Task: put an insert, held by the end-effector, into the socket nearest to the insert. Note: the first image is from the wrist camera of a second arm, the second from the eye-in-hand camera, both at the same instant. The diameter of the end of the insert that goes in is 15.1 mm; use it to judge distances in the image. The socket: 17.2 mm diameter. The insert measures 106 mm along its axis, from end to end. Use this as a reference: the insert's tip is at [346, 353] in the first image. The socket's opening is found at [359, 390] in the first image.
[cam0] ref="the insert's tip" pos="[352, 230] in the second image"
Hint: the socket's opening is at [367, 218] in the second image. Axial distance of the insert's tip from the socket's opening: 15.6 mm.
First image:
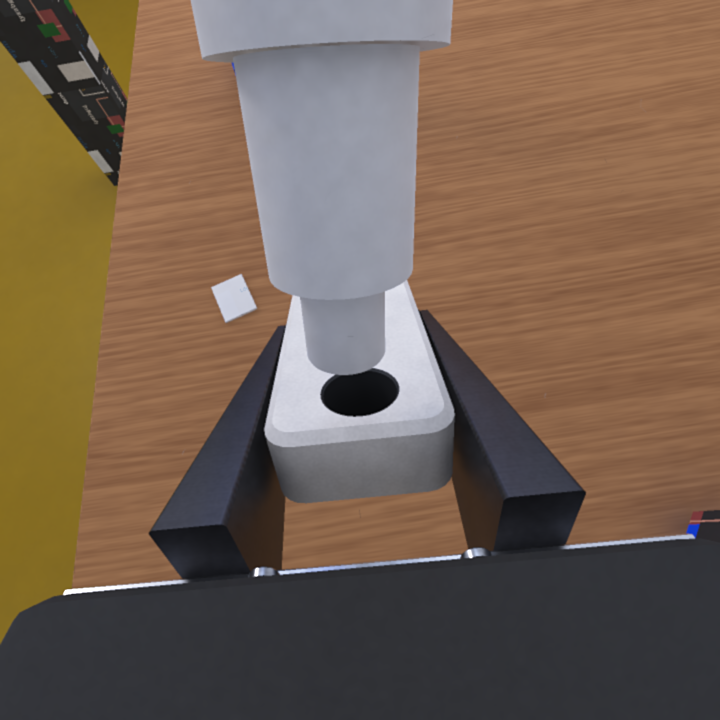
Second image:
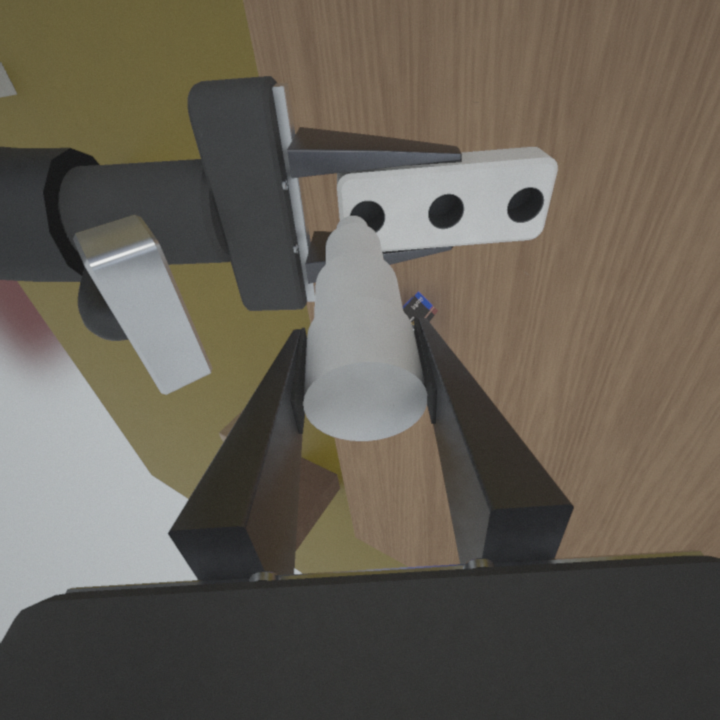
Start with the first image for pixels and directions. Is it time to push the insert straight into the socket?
No. Tilt the insert's rear end 3 degrees left, pivoting on its tip. Shift the insert 0.18 cm right and 0.81 cm farther from the camera. Then slide it straight in.
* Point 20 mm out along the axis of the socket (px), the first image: [350, 313]
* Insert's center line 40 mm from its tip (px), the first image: [330, 117]
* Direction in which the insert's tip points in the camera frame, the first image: [0.05, 0.84, 0.54]
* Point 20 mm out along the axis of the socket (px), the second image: [370, 235]
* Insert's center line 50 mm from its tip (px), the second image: [356, 292]
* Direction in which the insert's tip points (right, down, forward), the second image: [-0.04, -0.70, 0.72]
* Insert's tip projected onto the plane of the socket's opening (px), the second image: [351, 216]
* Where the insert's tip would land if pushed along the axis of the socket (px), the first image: [354, 414]
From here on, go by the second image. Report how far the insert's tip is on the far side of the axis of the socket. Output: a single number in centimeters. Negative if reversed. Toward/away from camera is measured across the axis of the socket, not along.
-0.19
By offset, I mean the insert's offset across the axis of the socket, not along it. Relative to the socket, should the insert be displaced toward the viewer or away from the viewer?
Away from the viewer
